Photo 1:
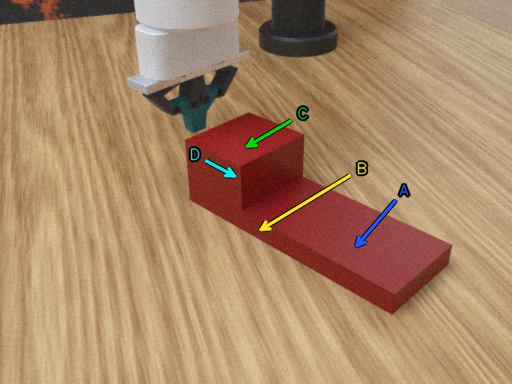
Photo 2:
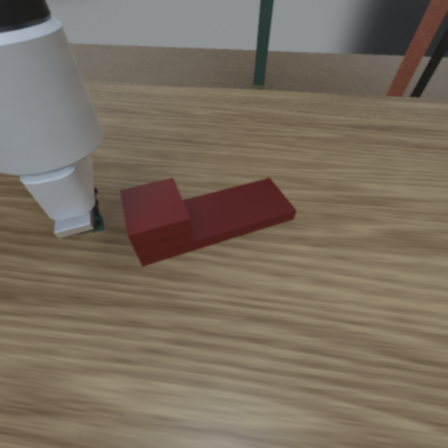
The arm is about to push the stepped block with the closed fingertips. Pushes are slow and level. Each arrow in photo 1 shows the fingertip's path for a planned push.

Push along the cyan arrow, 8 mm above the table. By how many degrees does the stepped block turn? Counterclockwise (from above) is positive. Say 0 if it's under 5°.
0
